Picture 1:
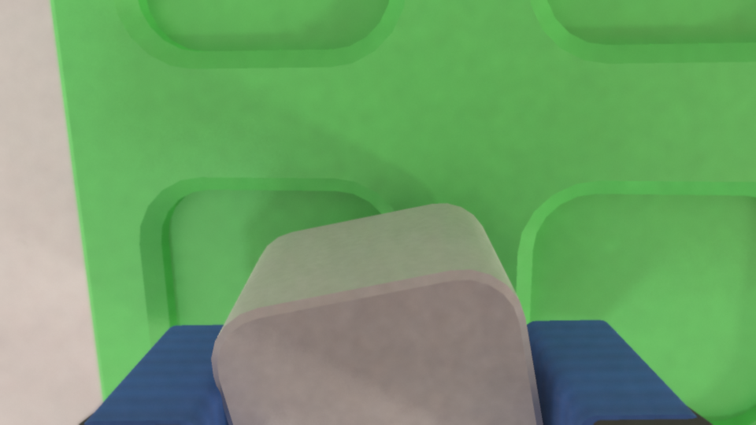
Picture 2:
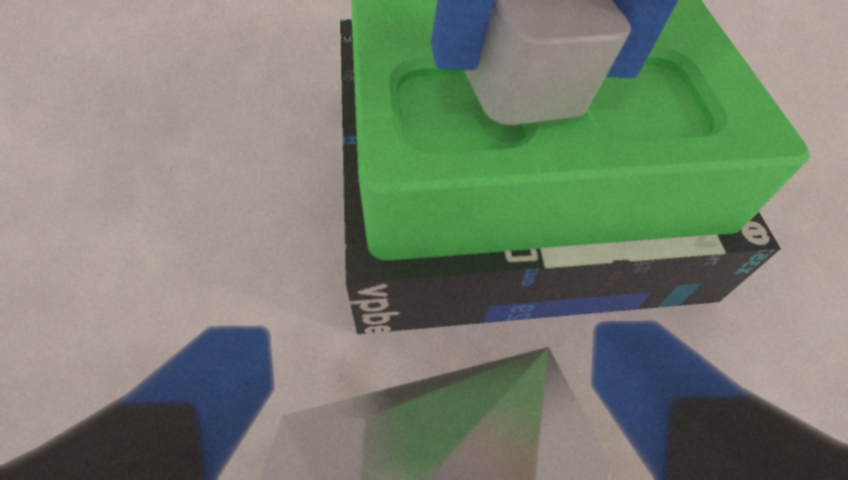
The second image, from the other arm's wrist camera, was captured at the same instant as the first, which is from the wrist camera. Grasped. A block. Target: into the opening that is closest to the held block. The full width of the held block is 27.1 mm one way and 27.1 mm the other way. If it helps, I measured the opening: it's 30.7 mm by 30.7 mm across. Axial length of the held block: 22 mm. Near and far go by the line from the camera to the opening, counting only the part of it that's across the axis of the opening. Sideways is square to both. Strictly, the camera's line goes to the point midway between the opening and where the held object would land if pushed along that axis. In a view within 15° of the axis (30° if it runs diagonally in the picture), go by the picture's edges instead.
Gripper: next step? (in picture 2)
Swing the block's rear end 7° left, pivoting on its leading end. Roll it 11° clockwise, as seen from its rear end. Move the block 14.1 mm left and 4.8 mm closer to the camera. Then push it straight in.
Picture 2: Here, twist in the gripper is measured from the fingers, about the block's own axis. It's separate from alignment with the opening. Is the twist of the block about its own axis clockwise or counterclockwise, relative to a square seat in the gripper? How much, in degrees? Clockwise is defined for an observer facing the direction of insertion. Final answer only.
11° counterclockwise
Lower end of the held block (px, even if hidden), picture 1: [385, 322]
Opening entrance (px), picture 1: [274, 310]
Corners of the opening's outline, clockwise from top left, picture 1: [148, 192], [391, 195], [394, 423], [171, 410]
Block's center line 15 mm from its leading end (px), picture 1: [386, 389]
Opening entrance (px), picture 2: [461, 100]
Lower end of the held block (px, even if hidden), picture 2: [522, 83]
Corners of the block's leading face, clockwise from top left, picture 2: [456, 52], [547, 45], [591, 114], [493, 126]
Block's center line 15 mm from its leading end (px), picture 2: [543, 28]
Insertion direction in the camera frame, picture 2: [-0.02, 0.55, 0.83]
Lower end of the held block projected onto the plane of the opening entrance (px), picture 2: [519, 95]
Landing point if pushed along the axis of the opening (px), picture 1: [389, 310]
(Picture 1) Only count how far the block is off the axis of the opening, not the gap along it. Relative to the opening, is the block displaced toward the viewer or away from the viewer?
Toward the viewer
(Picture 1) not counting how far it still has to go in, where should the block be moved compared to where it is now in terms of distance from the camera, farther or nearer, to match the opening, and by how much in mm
farther, 7.0 mm
